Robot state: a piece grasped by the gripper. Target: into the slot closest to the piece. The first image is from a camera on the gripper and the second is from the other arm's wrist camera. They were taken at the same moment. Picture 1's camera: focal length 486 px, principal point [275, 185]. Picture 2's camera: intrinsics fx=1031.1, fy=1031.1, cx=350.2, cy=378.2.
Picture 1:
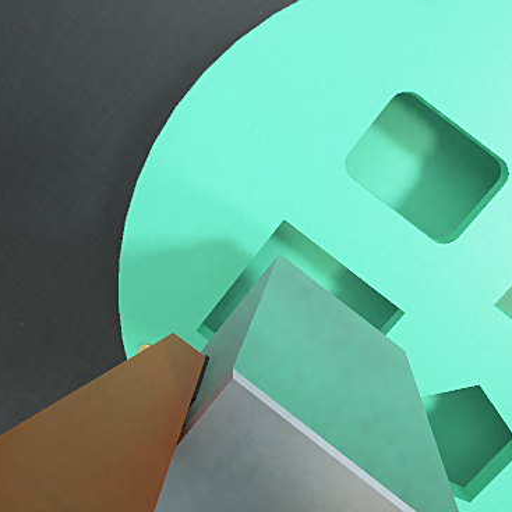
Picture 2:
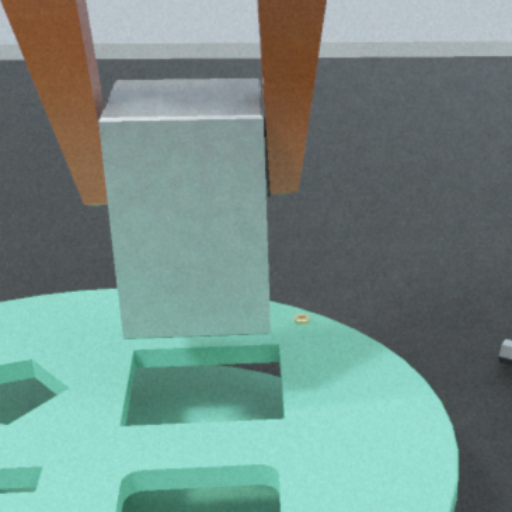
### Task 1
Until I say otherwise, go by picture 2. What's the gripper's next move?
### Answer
It's lined up and straight, so push it straight in.
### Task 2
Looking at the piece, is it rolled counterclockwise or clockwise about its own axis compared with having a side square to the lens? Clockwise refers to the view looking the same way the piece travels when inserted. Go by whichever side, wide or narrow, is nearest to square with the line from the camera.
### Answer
Clockwise
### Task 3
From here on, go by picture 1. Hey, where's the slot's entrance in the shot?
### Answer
[297, 322]
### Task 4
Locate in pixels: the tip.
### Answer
[293, 358]
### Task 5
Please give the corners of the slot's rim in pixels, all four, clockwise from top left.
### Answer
[284, 219], [405, 312], [311, 420], [195, 330]
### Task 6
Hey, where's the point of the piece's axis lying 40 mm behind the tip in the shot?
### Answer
[276, 468]
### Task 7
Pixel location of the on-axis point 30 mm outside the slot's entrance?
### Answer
[289, 371]
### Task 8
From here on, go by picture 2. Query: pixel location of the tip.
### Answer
[199, 306]
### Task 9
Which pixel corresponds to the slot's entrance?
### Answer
[205, 382]
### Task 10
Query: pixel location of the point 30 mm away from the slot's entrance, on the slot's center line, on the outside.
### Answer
[198, 288]
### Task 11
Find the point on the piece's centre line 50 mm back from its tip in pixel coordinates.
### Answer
[187, 130]
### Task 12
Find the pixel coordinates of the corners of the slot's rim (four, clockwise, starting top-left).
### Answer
[133, 349], [279, 343], [285, 418], [119, 426]
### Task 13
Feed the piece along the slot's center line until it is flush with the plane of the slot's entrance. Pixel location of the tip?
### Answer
[205, 384]
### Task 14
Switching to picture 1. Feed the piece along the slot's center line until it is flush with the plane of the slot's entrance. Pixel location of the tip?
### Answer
[299, 319]
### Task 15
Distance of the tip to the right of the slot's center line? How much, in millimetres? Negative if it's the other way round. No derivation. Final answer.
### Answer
0.5
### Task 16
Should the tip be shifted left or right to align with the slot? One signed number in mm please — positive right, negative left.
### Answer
-0.5
